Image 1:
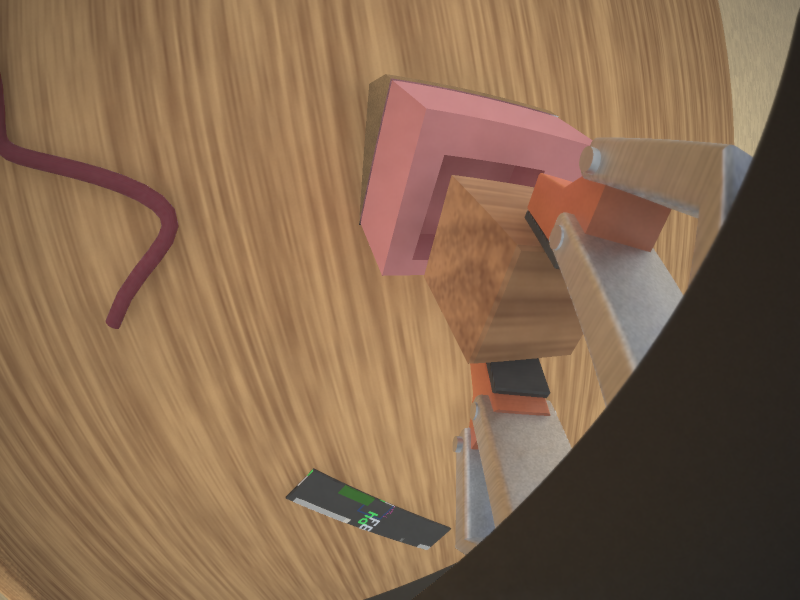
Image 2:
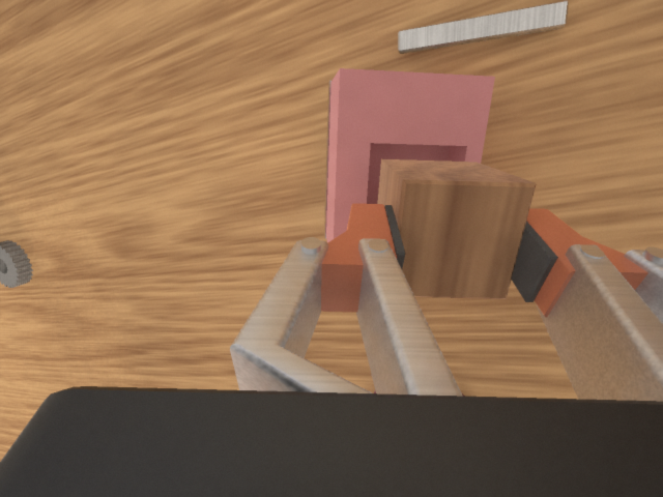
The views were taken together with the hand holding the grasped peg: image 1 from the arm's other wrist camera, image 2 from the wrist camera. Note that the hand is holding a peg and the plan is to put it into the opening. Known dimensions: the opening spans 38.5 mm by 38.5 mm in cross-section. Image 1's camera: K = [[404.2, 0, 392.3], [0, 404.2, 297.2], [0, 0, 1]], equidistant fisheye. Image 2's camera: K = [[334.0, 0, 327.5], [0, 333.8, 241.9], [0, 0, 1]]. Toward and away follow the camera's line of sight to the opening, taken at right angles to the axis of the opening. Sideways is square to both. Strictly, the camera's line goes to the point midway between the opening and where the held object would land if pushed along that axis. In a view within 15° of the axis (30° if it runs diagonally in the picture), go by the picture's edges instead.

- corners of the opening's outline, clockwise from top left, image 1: (444, 154), (545, 170), (504, 260), (412, 259)
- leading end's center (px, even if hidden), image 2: (422, 206)
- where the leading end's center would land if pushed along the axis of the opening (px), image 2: (413, 201)
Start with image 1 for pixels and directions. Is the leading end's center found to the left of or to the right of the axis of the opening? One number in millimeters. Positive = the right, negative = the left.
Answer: -1.7
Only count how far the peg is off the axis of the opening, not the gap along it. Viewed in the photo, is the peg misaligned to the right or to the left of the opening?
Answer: Left
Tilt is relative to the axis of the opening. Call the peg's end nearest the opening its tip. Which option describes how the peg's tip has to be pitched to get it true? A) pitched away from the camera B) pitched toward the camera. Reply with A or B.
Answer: B
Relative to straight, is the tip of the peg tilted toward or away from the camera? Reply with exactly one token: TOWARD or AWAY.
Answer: AWAY
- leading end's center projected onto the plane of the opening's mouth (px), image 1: (472, 213)
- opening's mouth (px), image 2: (414, 194)
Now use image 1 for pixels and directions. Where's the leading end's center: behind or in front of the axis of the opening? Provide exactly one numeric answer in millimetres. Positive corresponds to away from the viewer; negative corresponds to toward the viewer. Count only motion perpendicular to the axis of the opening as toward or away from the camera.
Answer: -2.2
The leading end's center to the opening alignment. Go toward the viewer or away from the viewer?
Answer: away
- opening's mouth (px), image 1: (479, 214)
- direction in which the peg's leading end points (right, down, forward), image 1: [-0.24, -0.61, 0.75]
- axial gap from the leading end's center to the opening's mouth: 10.1 mm
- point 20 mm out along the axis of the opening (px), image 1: (508, 250)
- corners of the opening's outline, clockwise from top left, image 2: (370, 143), (467, 146), (452, 239), (364, 239)
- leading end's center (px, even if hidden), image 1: (486, 231)
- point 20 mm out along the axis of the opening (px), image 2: (433, 203)
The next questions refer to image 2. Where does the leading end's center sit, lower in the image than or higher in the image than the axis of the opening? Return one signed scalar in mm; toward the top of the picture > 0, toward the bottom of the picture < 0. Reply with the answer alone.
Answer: -2.6
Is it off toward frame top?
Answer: No
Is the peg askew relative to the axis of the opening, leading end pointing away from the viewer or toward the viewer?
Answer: away
